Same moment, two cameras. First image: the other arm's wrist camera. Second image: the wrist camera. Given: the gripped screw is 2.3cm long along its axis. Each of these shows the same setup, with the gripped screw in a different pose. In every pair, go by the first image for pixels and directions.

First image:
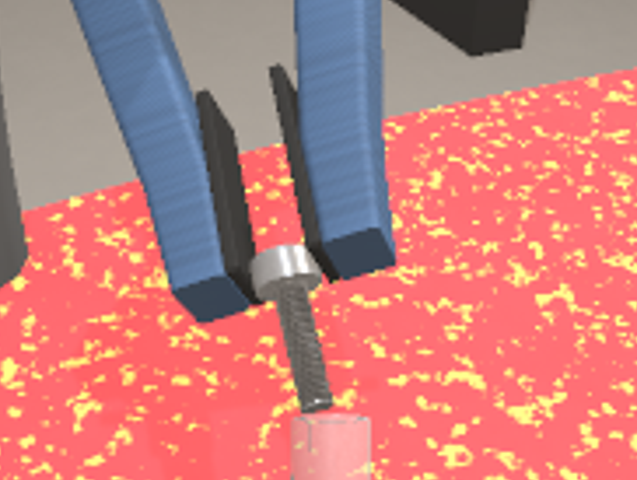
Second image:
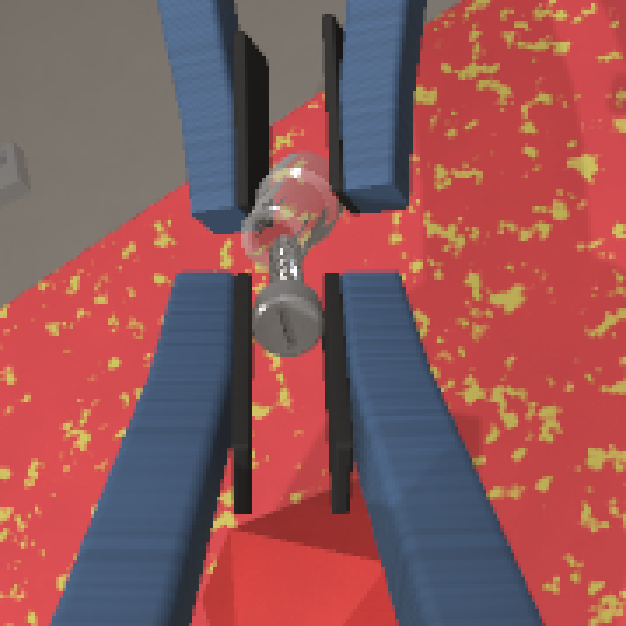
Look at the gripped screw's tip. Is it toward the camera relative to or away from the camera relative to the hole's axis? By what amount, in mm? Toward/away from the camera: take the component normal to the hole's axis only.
away, 1.1 mm

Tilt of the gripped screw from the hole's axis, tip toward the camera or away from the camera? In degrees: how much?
toward, 8 deg
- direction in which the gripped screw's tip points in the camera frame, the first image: [0.22, 0.96, -0.15]

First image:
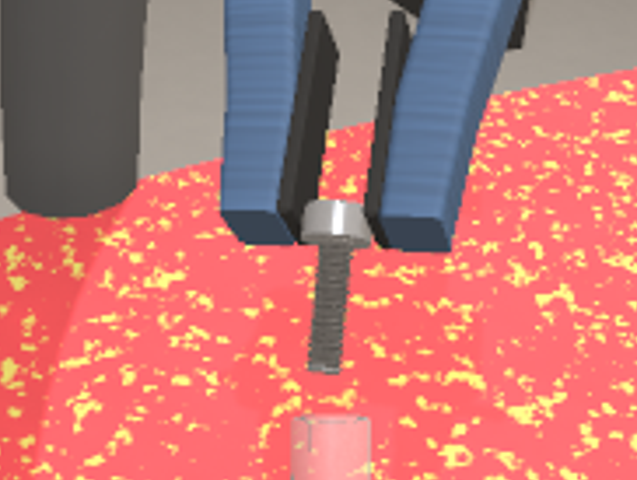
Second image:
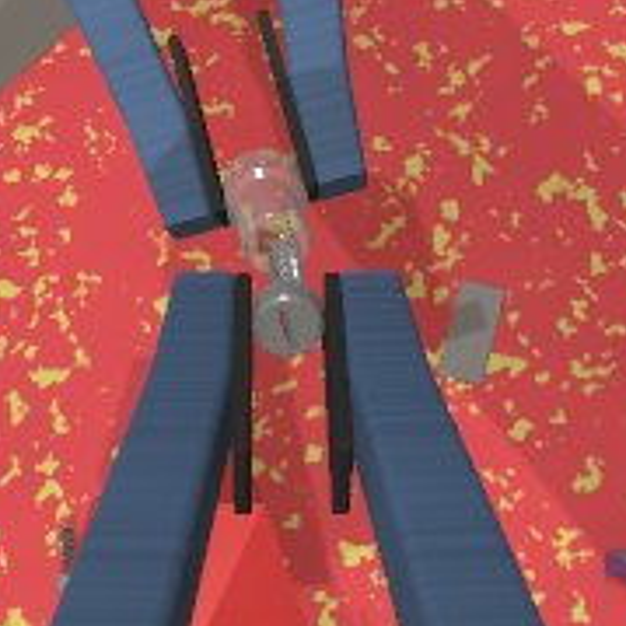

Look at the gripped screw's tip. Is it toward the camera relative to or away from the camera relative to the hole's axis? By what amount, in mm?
toward, 2.0 mm

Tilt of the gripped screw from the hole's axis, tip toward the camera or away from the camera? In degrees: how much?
away, 1 deg
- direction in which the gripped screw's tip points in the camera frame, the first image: [-0.10, 1.00, 0.01]
